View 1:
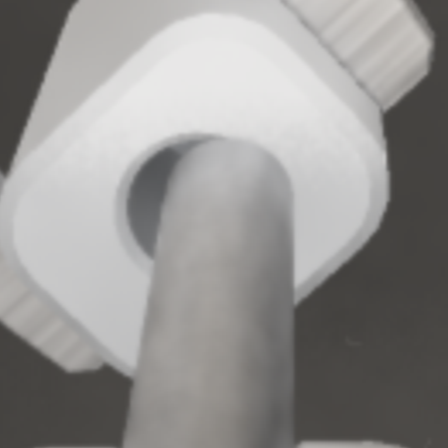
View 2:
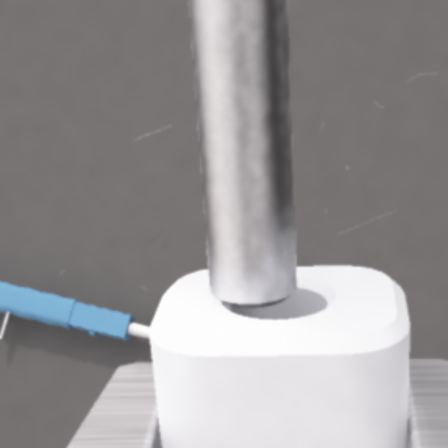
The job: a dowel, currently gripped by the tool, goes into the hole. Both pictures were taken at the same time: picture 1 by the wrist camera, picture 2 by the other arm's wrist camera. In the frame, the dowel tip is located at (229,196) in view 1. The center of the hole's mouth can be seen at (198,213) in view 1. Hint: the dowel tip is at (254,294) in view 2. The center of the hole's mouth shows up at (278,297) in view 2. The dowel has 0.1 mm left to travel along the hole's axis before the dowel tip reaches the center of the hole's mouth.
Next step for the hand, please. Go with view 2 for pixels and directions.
Shift the dowel 3 mm right and 1 mm to the near side. Then slide it straight in.
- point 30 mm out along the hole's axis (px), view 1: (178,378)
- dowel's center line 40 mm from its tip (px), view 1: (210,428)
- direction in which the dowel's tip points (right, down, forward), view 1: [0.00, -0.43, 0.90]
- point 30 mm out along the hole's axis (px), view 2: (265,1)
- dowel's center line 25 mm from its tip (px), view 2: (241,54)
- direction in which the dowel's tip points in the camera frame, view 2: [0.01, 0.90, 0.45]
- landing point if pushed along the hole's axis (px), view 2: (254,295)
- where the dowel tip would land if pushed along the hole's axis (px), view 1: (229,195)
